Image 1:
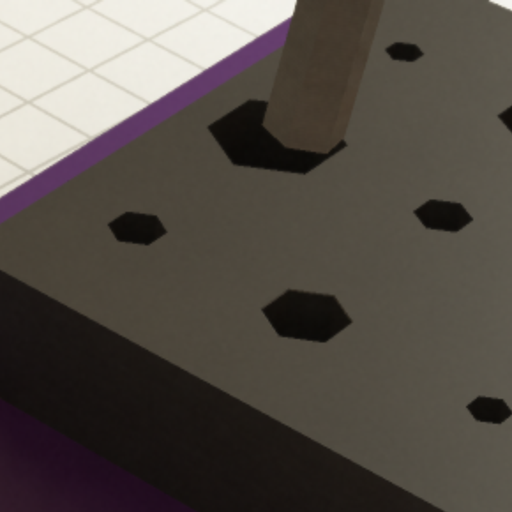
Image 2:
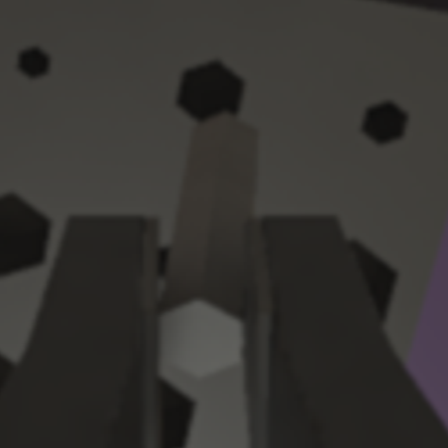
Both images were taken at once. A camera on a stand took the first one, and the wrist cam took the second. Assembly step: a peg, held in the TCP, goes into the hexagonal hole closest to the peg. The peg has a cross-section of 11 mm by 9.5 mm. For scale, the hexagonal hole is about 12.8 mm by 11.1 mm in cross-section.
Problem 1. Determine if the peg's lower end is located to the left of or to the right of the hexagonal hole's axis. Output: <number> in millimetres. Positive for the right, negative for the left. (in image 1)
-3.3
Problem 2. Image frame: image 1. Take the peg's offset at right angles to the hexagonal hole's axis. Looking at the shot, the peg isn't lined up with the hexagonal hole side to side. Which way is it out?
Left
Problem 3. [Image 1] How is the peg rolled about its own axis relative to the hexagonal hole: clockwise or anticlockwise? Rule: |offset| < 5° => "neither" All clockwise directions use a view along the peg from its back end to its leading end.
anticlockwise
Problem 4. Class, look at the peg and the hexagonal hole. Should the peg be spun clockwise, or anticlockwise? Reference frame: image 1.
clockwise
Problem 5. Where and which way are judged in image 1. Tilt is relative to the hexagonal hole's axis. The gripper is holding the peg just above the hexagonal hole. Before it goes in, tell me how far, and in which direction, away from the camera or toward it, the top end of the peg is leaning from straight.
3 degrees, away from the camera
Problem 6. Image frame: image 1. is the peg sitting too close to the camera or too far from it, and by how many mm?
too close to the camera, 5.2 mm
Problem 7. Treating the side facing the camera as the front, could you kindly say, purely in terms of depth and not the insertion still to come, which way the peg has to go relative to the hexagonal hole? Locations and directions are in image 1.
Toward the back
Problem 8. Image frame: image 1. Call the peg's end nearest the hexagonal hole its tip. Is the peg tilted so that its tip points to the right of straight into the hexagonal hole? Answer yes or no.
no
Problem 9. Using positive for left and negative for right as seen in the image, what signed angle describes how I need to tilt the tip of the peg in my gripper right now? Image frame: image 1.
-8°
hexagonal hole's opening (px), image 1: [306, 315]
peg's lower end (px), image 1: [303, 131]
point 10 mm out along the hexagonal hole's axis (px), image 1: [313, 257]
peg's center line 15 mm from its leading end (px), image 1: [331, 31]
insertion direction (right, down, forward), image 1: [-0.01, 0.76, 0.65]
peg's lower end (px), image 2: [225, 145]
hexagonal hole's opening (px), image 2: [210, 93]
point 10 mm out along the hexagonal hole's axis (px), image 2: [212, 116]
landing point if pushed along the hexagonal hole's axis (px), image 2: [217, 60]
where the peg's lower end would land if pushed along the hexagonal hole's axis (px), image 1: [279, 335]
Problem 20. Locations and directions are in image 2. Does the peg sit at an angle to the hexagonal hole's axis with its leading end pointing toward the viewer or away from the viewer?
toward
